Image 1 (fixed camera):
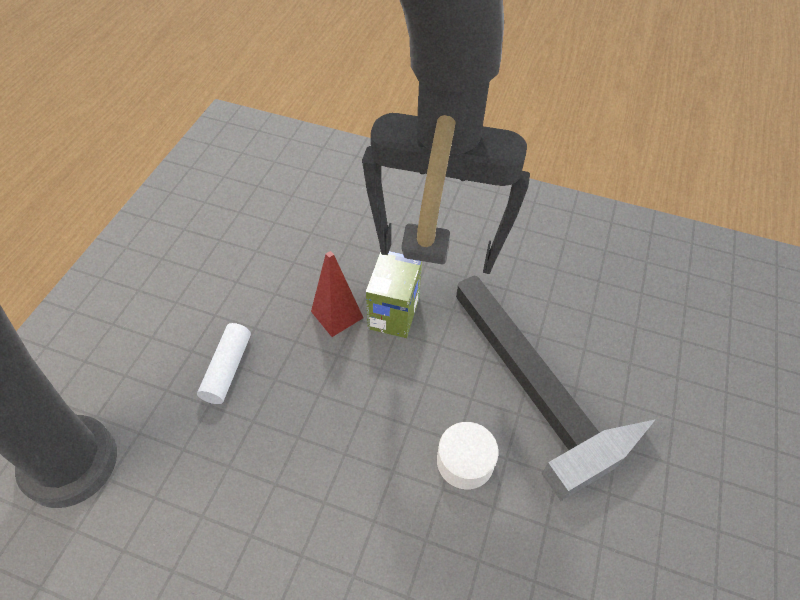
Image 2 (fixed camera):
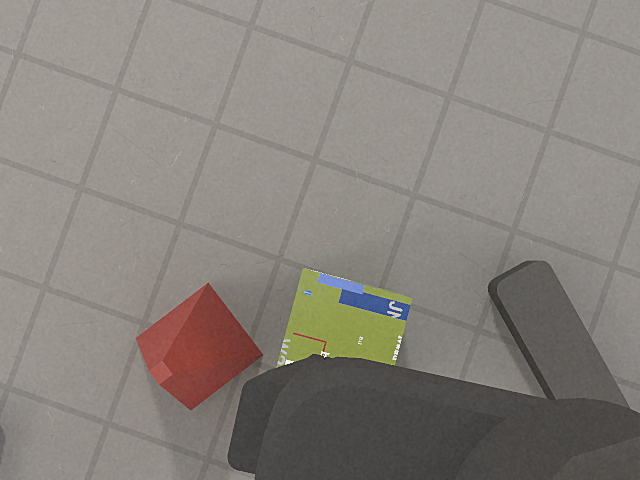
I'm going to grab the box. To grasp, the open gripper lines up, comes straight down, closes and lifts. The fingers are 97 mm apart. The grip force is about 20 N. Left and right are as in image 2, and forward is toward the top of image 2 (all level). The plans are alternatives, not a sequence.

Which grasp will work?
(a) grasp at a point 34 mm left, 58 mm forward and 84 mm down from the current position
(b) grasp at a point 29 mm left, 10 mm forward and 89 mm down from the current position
(b)

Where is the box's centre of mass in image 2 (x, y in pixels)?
(337, 346)

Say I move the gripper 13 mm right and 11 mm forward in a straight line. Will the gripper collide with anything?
No
